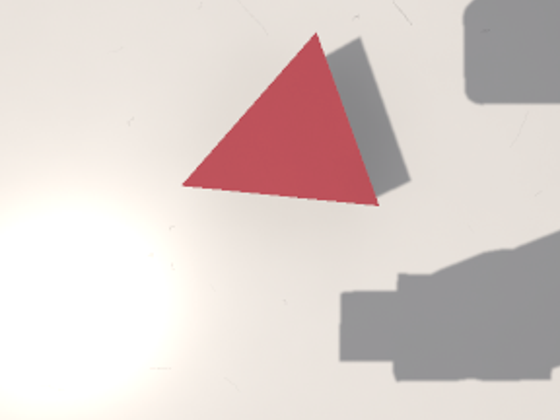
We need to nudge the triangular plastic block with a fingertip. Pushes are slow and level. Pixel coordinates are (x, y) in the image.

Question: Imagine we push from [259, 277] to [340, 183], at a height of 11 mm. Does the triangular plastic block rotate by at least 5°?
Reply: Yes.
